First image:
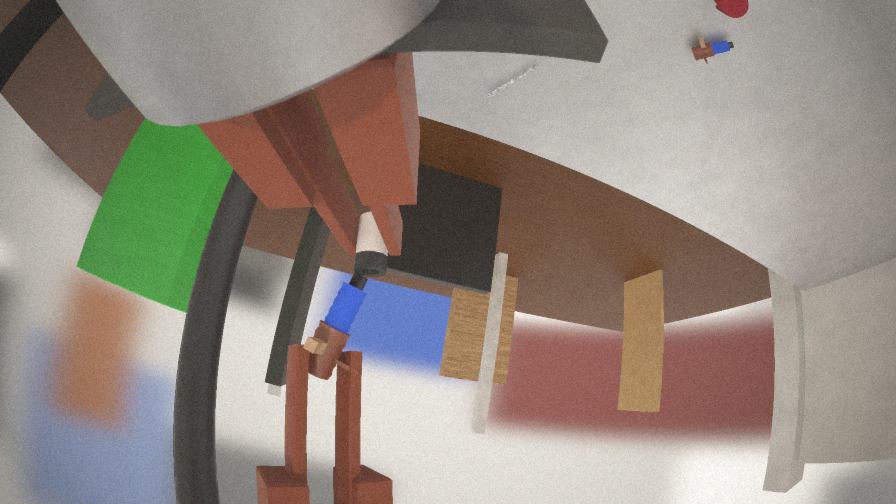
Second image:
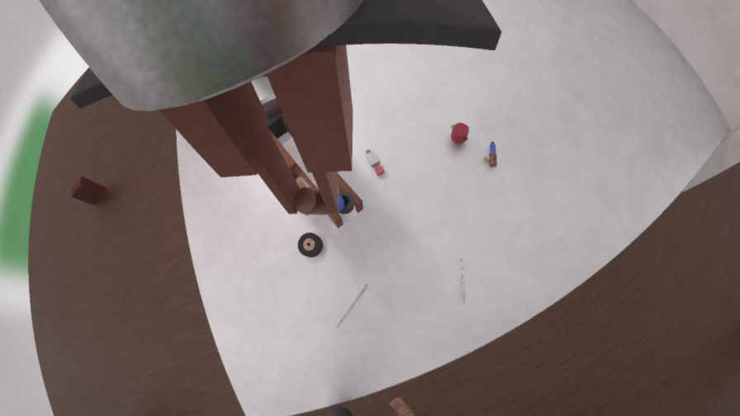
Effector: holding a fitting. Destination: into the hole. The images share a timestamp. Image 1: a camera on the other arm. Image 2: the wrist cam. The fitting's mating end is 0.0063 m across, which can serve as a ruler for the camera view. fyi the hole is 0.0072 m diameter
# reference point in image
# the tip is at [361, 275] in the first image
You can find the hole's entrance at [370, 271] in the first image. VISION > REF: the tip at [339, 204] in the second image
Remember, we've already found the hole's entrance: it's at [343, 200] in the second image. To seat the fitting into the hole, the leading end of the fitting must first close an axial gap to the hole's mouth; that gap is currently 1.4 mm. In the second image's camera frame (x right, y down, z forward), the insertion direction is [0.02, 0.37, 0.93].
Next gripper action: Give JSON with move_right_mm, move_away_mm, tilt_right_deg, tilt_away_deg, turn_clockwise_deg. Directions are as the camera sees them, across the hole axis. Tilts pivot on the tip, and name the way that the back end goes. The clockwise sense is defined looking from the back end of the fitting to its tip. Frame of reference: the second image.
{"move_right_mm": 3.2, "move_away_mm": 2.1, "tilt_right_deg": 21, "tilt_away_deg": 15, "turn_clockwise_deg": 0}
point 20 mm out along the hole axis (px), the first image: [366, 321]
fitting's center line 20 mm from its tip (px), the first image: [339, 319]
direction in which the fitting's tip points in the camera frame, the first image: [0.42, -0.87, 0.26]
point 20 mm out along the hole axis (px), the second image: [339, 187]
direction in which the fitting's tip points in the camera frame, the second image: [0.29, 0.03, 0.96]
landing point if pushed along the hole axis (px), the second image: [339, 205]
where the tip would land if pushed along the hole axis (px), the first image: [361, 272]
